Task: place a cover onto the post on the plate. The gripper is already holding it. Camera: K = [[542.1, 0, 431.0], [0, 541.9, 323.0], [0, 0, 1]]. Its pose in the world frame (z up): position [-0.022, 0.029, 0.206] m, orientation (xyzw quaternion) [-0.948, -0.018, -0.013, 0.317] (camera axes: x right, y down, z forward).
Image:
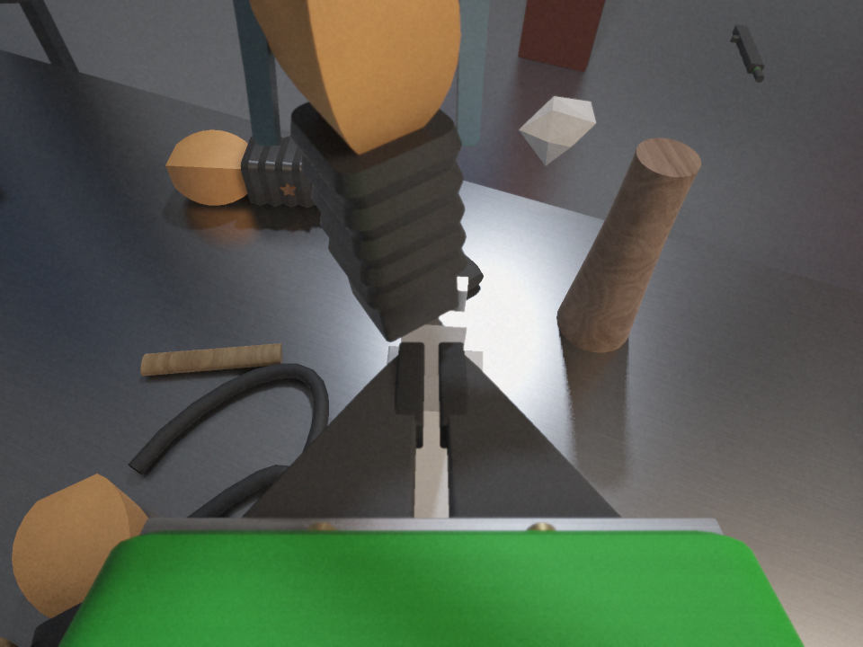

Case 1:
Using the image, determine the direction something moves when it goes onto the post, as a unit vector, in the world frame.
[0.00, 0.00, -1.00]
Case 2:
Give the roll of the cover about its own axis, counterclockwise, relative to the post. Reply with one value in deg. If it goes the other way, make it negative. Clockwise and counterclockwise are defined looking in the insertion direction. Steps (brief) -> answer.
Across its lower end, its midline runs from [368, 316] to [439, 280]
Matched to the post, that would run from [364, 298] to [445, 297]
So it's rolled about 34° counterclockwise
=> 34
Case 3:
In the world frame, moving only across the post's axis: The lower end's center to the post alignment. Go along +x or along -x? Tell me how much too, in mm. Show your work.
Move right ≈ 9.1 mm, along [1.00, 0.01, 0.00]
Move to the far side ≈ 4.6 mm, along [-0.01, 1.00, 0.00]
x: 9.1 × 1.0 + 4.6 × -0.01 = 9.1 mm
=> +x, 9.1 mm
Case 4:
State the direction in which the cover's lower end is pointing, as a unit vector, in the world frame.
[0.12, 0.00, -0.99]
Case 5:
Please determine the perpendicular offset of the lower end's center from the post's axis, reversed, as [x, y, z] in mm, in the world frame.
[9.1, 4.7, 0.0]
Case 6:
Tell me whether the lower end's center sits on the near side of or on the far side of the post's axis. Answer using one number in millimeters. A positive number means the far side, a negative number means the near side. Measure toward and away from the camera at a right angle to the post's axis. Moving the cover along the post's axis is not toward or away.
-4.6
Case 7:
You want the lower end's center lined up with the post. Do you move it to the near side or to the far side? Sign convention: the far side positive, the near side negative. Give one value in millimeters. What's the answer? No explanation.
4.6
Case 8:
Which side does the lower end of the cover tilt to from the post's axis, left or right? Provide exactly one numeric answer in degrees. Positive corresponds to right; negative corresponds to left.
7
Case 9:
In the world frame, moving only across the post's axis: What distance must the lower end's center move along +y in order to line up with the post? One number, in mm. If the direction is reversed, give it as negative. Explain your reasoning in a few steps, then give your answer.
Move right ≈ 9.1 mm, along [1.00, 0.01, 0.00]
Move to the far side ≈ 4.6 mm, along [-0.01, 1.00, 0.00]
y: 9.1 × 0.01 + 4.6 × 1.0 = 4.7 mm
=> 4.7
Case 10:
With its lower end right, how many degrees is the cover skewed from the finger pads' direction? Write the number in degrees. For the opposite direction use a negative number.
6
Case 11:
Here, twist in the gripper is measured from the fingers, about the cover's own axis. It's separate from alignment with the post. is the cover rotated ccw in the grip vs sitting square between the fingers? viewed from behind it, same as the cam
yes
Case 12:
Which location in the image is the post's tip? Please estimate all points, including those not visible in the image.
[435, 299]
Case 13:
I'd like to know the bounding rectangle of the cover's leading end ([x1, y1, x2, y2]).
[350, 256, 461, 345]
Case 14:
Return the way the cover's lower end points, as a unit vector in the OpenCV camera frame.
[0.09, 0.60, 0.80]
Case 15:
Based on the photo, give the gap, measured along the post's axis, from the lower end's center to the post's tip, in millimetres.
5.8 mm
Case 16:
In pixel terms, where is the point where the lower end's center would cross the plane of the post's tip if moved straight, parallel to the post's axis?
[404, 310]
